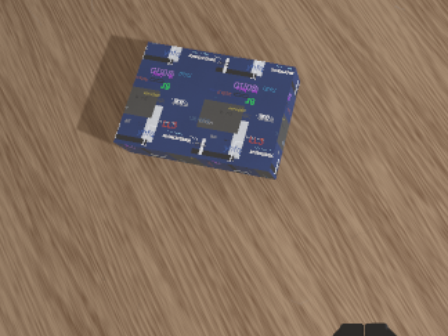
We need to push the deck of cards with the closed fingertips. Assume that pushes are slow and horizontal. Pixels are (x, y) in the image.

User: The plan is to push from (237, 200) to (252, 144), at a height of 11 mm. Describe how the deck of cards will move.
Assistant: It slides, and turns counterclockwise by about 15° (seen from above).
